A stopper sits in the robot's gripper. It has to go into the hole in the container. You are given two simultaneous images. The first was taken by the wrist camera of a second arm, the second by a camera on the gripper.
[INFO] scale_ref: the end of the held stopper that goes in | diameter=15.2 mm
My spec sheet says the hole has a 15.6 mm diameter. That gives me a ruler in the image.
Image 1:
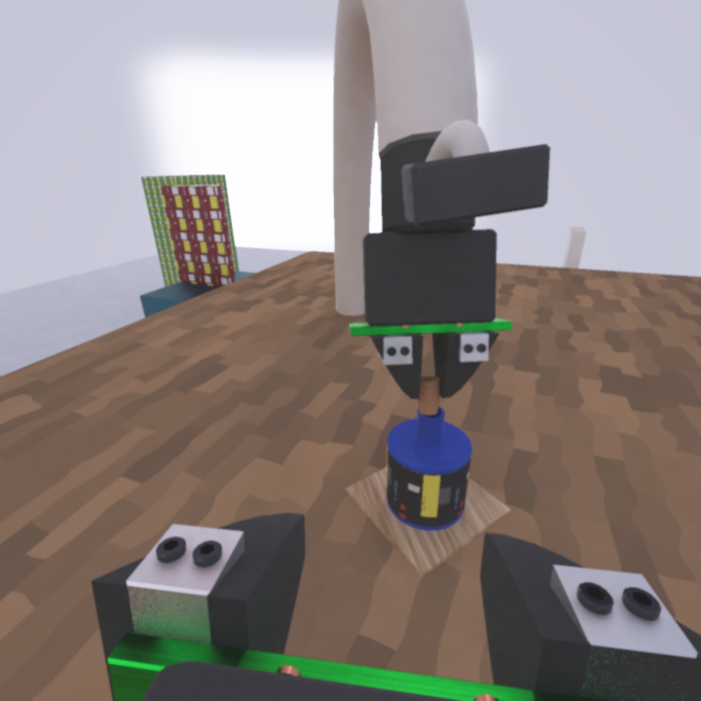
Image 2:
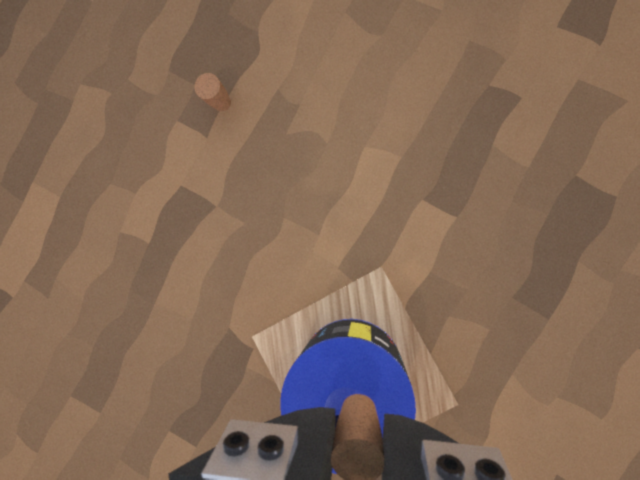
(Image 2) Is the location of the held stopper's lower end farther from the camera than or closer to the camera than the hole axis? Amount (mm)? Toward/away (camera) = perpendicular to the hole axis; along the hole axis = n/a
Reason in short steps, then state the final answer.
Image 2: tip at [358, 408], hole at [342, 434]
Image 1: tip at [428, 412], hole at [431, 411]
Let g be the gap along the axis, d the offset away from image 2's camera, and s the offset to the right in image 2
s ≈ 5.0 mm
In image 2 it looks -9.4 mm out along the axis: 0.43 g + 0.9 d - 0.03 s = -9.4
In image 1 it looks -0.6 mm out along the axis: 0.83 g + 0.54 d - 0.12 s = -0.6
Solving: g = 9.7 mm, d = -14.9 mm
So: 14.9 mm closer
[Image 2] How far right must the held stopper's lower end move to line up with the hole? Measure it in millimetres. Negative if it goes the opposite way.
-5.0
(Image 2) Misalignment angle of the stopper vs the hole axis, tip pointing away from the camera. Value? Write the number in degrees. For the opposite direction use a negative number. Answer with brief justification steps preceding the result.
If it were straight, the stopper would be seen about 22° from end-on
It's seen about 38° from end-on
Its tail end leans 38 - 22 = 16° farther from the camera, so its tip points closer to the camera
So: -16
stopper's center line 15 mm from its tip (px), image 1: [428, 390]
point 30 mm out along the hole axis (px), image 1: [433, 375]
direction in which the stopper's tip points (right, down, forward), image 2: [0.11, -0.25, 0.96]
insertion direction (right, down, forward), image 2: [0.11, 0.03, 0.99]
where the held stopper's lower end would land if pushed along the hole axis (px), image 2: [359, 398]
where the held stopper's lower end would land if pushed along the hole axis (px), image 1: [427, 423]
